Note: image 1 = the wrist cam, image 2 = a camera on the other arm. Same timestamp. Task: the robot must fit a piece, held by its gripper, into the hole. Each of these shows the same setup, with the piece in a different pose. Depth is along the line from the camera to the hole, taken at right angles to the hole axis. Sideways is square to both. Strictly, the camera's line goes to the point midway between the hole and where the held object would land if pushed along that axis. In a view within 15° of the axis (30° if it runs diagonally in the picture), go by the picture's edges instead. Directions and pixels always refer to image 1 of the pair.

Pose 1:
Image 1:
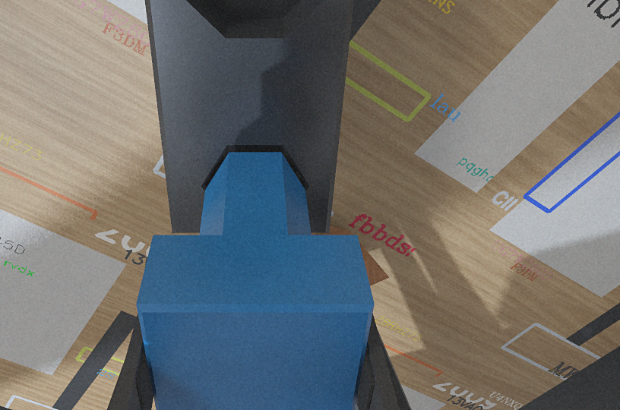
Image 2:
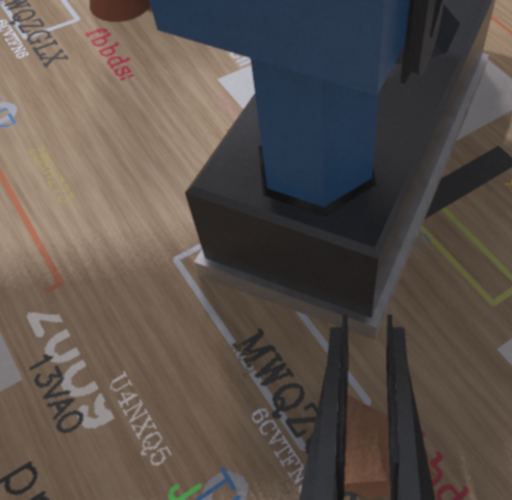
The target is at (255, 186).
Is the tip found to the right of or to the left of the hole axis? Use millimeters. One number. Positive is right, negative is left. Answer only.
0.0

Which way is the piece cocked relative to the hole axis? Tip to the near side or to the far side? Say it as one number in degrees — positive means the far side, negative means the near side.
0

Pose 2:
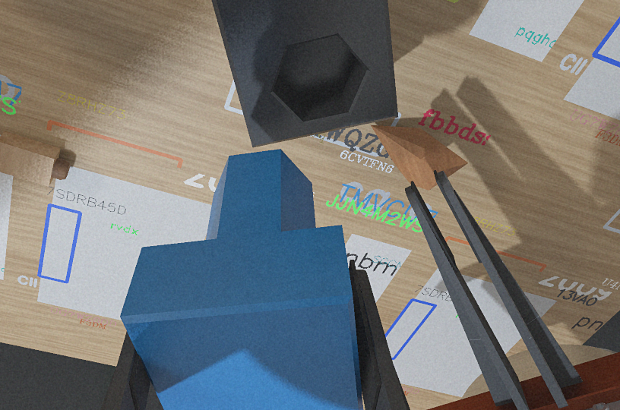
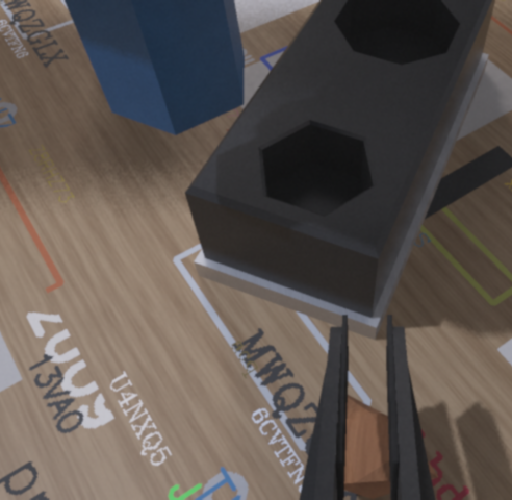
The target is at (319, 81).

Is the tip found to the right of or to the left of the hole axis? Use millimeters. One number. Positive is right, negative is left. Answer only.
-20.9

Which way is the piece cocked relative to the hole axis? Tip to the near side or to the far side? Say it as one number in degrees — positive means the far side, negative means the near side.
0

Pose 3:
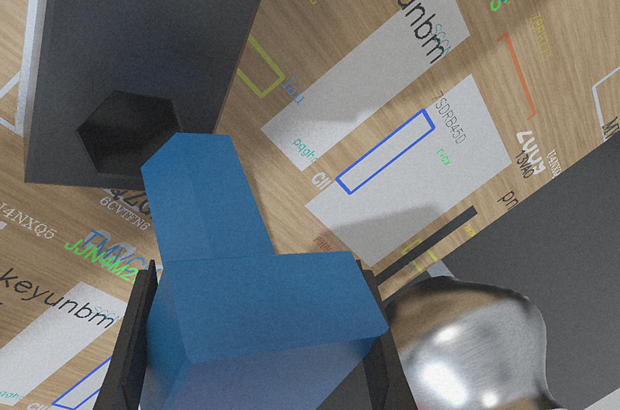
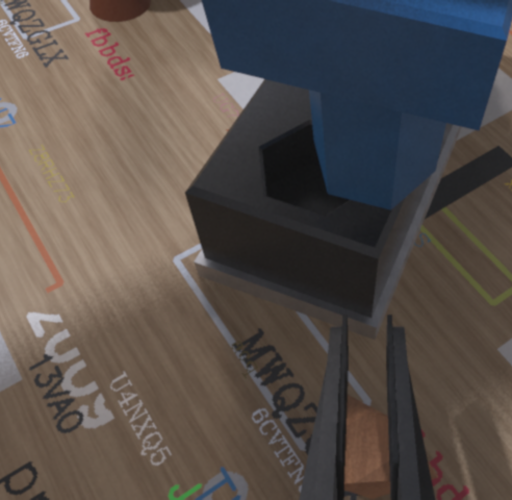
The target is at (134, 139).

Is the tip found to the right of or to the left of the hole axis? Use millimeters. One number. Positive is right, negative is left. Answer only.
+12.7

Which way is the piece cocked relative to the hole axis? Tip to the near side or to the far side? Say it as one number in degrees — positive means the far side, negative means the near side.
-9

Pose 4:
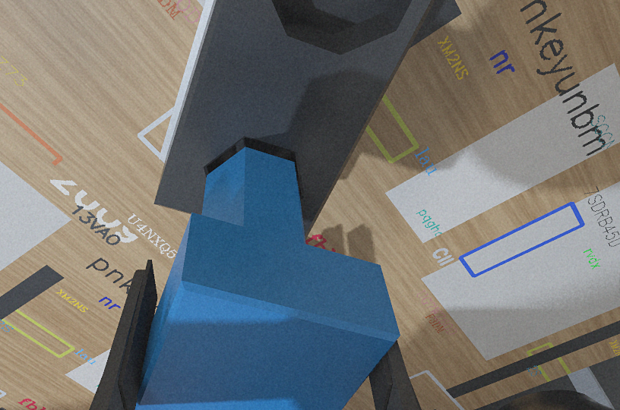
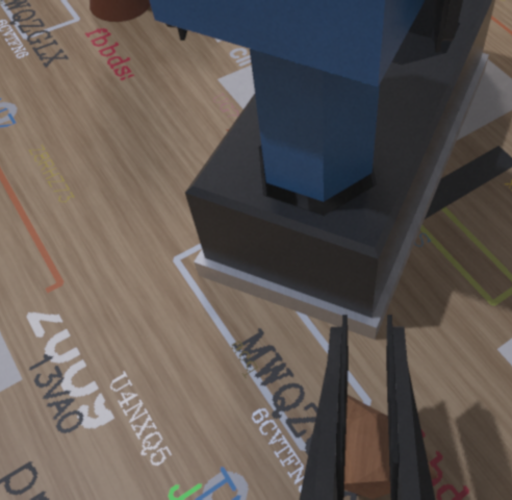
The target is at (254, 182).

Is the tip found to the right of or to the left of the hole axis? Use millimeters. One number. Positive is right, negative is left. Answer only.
-0.1

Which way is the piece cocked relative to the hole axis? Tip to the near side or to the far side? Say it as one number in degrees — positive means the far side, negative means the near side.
0

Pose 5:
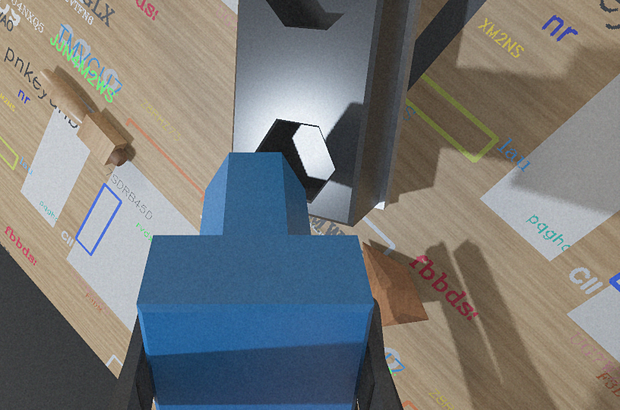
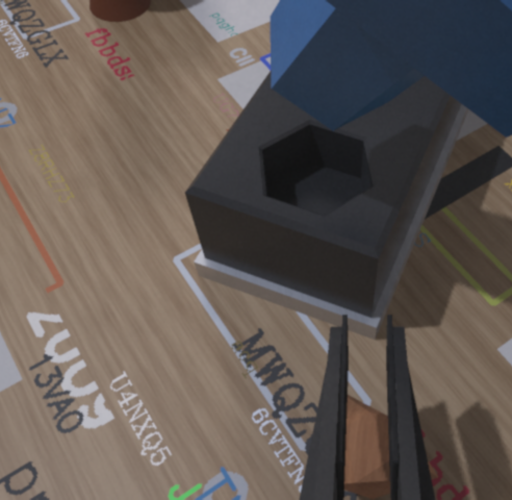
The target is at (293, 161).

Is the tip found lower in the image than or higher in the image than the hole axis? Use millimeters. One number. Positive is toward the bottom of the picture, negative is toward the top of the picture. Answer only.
+1.8

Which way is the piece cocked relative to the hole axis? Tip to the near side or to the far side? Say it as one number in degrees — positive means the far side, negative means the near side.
+17

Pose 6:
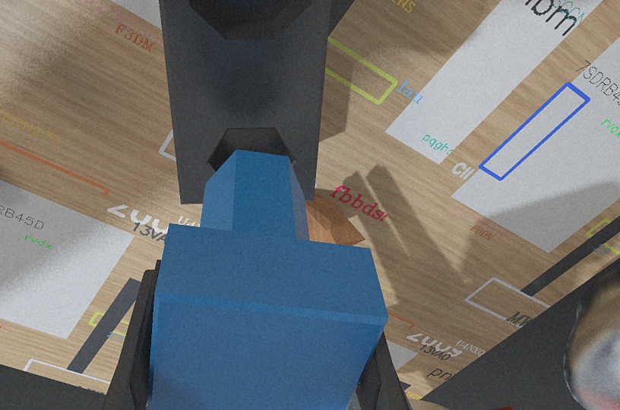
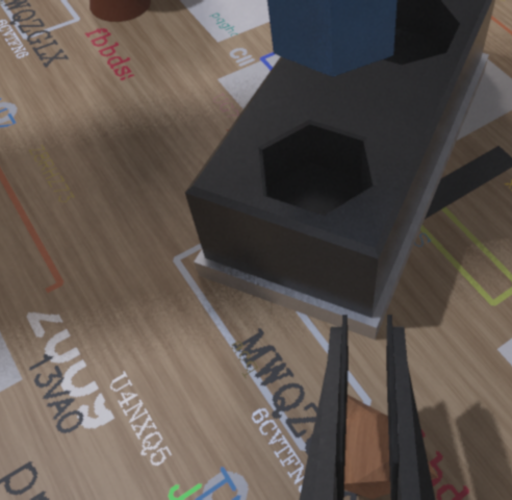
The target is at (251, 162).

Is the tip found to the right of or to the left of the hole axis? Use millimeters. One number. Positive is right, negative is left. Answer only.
+0.7

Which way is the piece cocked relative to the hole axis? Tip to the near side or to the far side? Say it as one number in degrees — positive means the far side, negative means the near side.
+2
